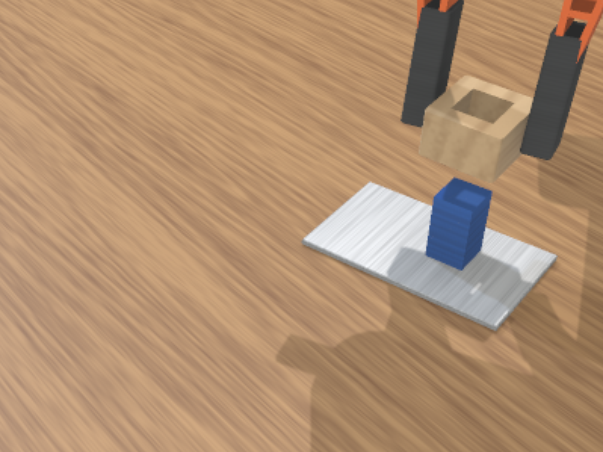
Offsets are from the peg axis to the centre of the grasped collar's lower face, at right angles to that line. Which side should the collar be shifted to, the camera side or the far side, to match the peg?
The camera side, 9.7 mm.
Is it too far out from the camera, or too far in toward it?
Too far out from the camera, 9.7 mm.
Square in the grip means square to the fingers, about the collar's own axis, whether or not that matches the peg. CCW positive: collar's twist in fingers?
-10.5°
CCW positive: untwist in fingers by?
+10.5°
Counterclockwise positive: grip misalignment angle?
-10.5°
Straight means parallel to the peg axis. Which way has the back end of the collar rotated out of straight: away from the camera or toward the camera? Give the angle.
Toward the camera, 2.0°
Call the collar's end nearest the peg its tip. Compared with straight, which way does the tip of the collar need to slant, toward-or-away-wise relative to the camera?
Toward the camera
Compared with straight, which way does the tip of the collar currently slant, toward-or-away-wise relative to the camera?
Away from the camera
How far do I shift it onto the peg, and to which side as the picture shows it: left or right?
1.0 mm to the left
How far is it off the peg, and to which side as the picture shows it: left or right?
1.0 mm to the right
